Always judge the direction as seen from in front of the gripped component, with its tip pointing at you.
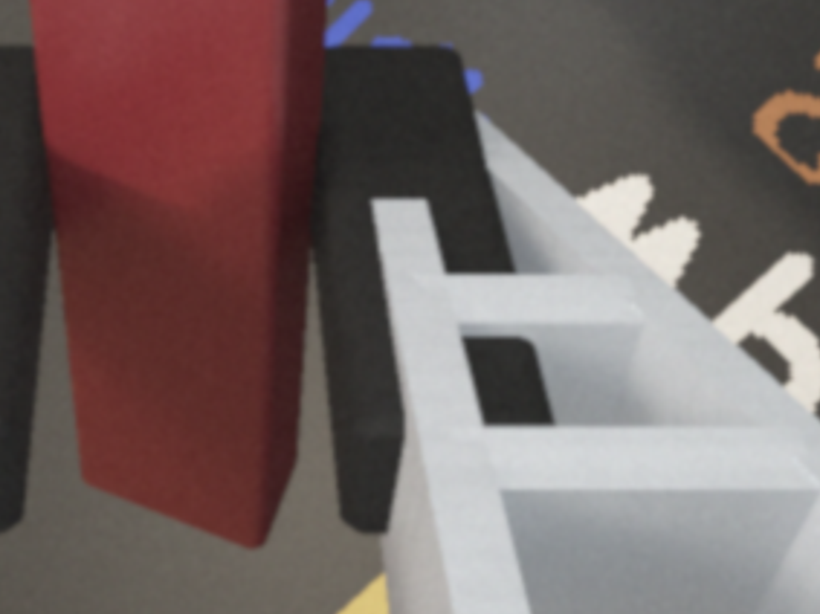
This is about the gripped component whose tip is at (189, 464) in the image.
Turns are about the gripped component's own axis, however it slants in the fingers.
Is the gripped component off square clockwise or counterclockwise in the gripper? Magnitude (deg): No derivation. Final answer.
Counterclockwise, 23 degrees
